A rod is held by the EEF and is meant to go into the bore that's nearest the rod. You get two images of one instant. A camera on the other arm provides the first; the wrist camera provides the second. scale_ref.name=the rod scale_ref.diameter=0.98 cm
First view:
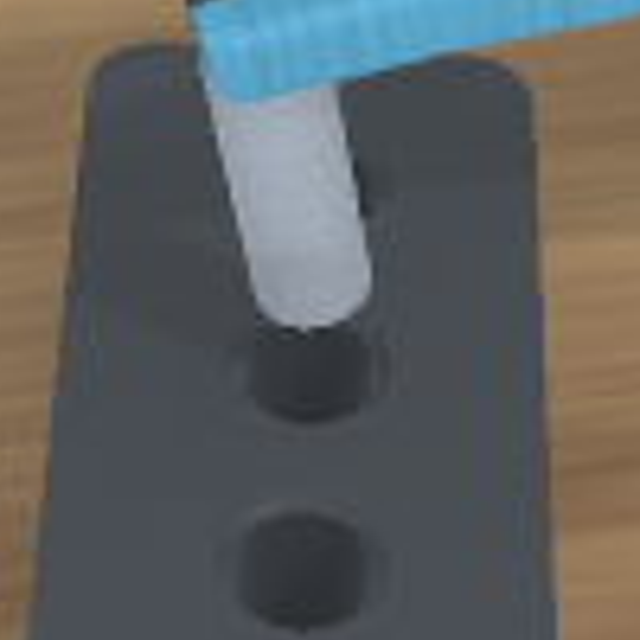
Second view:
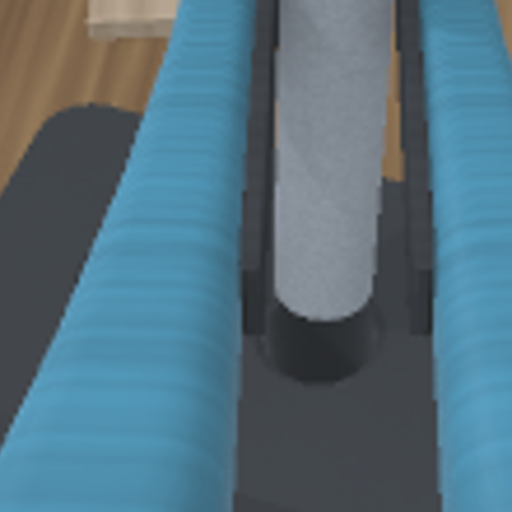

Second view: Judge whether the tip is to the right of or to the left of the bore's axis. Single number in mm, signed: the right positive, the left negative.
0.6

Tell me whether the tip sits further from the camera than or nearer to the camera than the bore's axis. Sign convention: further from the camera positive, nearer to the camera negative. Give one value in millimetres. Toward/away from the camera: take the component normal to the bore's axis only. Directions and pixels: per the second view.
-0.5

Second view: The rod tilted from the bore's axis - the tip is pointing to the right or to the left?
Left

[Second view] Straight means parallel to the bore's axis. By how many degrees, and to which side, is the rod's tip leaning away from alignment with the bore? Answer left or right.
4 degrees, left

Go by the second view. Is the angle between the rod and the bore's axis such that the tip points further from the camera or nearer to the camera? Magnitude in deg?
9° nearer

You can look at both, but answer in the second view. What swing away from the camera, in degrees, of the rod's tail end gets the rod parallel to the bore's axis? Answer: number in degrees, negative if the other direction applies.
-9

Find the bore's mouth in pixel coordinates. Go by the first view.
(309, 364)

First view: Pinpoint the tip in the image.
(314, 291)

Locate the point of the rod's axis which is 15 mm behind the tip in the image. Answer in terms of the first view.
(288, 167)

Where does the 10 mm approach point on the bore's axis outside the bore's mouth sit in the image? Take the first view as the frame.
(312, 287)

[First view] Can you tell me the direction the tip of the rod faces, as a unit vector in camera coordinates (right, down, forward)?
[0.11, 0.67, 0.73]

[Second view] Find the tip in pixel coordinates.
(323, 290)

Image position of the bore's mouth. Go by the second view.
(319, 331)

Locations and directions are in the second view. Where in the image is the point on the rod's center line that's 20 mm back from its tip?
(330, 142)

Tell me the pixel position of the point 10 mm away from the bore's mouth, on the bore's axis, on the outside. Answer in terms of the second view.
(316, 279)

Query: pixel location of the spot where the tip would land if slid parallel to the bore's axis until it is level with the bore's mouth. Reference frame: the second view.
(325, 334)

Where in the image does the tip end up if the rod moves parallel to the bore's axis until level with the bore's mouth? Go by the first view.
(311, 357)

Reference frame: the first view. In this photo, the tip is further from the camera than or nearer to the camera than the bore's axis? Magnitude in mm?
0.8 mm further

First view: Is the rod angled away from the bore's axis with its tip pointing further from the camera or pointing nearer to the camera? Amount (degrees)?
0°
